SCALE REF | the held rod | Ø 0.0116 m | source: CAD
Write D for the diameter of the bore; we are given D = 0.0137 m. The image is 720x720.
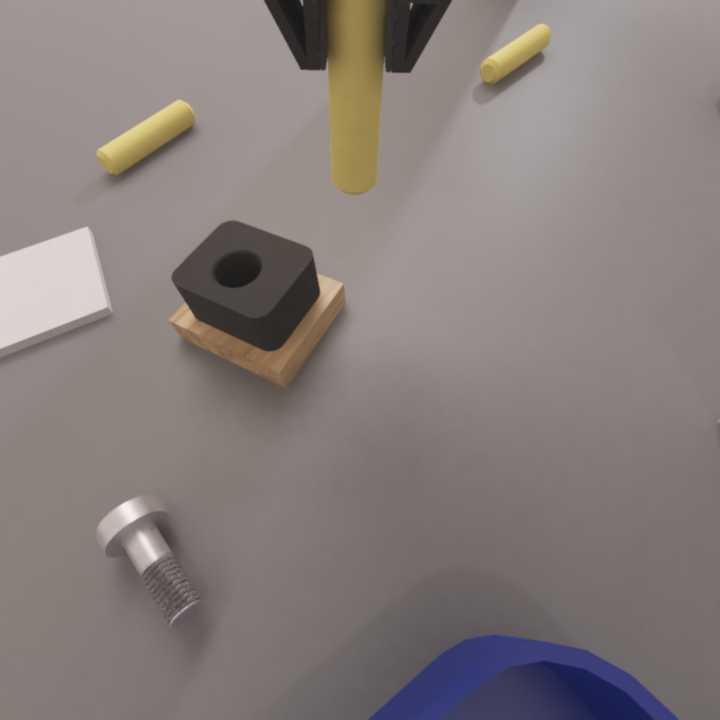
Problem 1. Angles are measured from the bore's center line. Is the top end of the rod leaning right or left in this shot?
Right.

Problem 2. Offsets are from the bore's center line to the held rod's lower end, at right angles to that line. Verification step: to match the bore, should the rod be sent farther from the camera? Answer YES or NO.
NO

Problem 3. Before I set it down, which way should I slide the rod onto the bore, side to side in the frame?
Left

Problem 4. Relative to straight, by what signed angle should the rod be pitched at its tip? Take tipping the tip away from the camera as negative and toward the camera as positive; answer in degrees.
-3°

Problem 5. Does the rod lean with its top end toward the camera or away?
away
